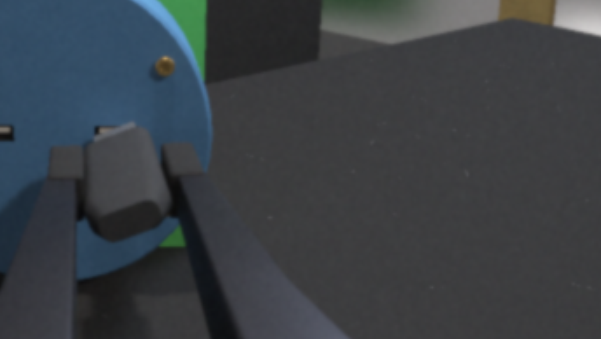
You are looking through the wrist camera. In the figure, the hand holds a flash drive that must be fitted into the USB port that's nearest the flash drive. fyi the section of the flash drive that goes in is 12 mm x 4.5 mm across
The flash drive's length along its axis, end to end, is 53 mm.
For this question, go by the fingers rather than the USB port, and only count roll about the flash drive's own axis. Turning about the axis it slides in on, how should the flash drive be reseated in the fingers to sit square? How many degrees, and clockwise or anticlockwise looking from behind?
20 degrees clockwise
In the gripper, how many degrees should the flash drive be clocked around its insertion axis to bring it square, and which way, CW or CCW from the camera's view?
20° CW
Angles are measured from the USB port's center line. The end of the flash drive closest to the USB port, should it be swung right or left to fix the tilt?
It should be swung right.
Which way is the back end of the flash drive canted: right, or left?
It's canted right.
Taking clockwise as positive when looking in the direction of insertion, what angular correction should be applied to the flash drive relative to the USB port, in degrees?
20°
